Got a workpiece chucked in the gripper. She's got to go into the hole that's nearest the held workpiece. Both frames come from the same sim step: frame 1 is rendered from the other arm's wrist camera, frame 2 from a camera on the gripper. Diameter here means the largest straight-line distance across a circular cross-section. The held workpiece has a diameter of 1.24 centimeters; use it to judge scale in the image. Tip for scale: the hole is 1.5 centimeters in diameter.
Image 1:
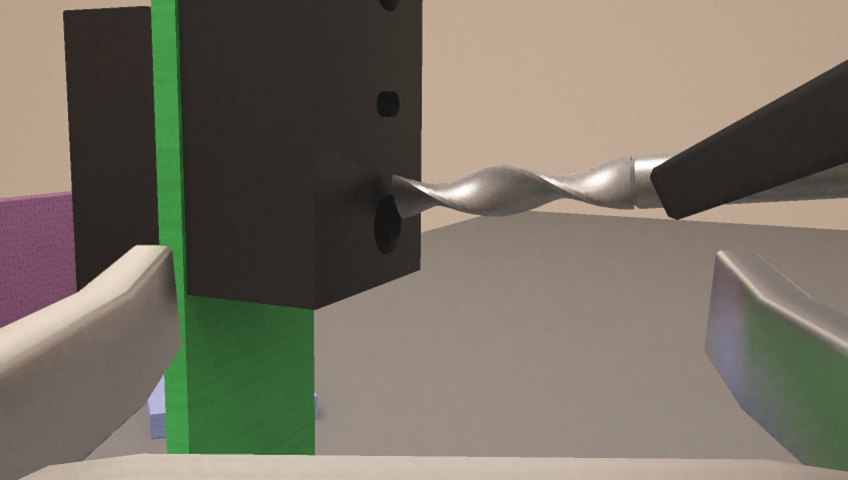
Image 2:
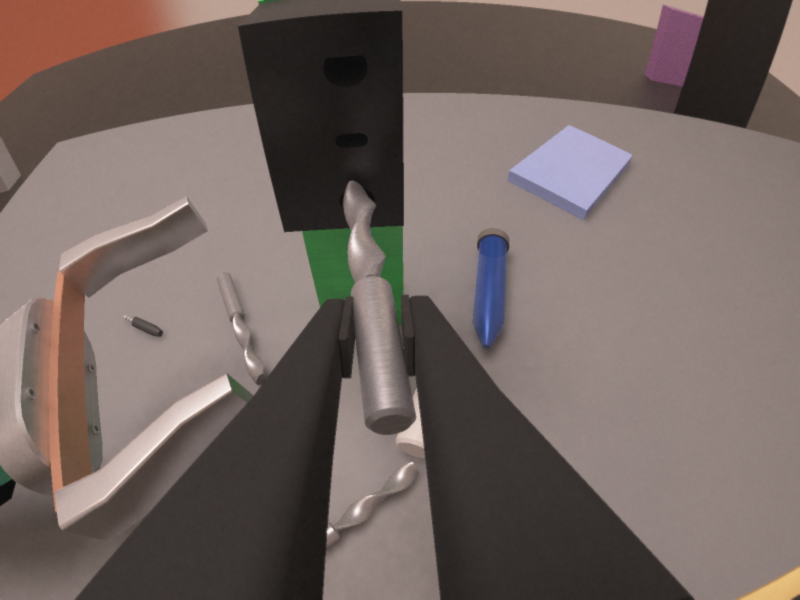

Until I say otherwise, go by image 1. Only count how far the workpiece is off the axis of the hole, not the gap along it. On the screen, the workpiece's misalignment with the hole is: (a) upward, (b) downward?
(a) upward
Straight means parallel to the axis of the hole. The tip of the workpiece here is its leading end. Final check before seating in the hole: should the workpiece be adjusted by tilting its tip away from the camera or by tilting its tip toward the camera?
It should be adjusted by tilting its tip 5.0° away from the camera.
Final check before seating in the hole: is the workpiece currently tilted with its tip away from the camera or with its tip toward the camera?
It is tilted with its tip 5.0° toward the camera.
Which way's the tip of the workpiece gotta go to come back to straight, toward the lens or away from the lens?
Away
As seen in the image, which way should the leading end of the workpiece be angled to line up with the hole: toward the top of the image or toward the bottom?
top
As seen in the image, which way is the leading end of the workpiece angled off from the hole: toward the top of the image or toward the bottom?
bottom
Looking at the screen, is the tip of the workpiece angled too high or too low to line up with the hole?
Too low
